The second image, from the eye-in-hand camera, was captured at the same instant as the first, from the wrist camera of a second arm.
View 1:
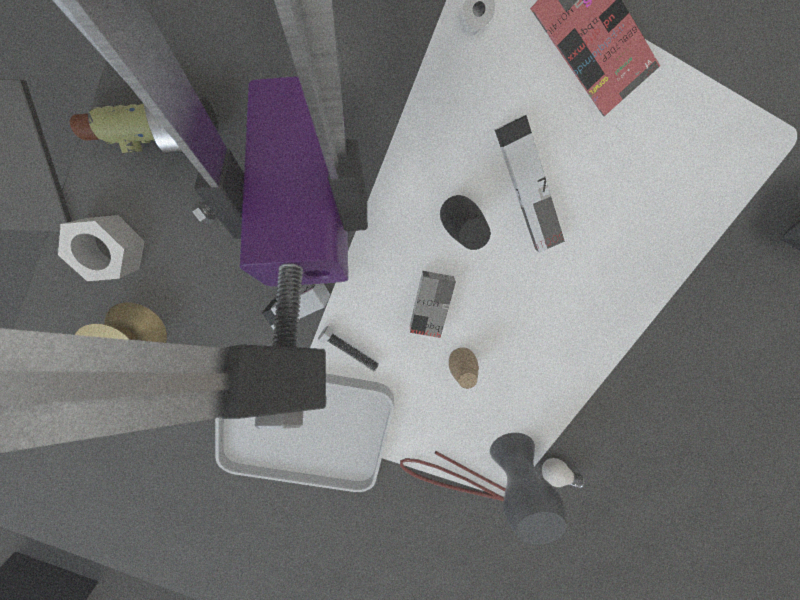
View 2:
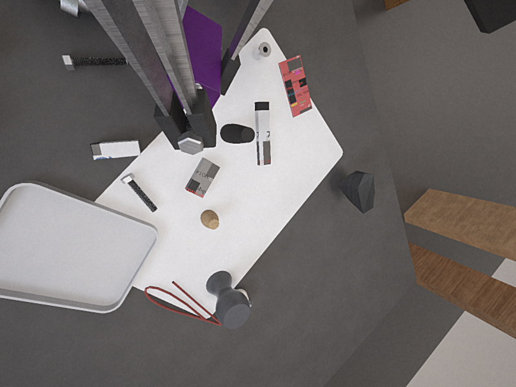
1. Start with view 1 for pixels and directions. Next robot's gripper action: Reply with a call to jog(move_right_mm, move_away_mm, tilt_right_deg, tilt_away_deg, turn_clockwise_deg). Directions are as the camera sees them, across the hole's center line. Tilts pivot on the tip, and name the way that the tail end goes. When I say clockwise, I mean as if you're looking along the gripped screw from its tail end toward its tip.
jog(8.9, 8.8, 3, 4, 0)
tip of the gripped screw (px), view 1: [291, 267]
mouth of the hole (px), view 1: [317, 274]
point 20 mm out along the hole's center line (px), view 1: [317, 328]
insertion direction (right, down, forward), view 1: [-0.06, -0.97, 0.23]
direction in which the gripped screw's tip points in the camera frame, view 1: [-0.02, -0.95, 0.31]
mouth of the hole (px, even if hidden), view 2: [199, 102]
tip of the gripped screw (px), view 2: [196, 88]
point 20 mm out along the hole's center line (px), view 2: [198, 124]
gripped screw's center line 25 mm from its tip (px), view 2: [194, 114]
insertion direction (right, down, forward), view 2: [-0.05, -0.91, 0.42]
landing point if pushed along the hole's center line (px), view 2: [196, 87]
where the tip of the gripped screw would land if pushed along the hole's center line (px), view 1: [291, 266]
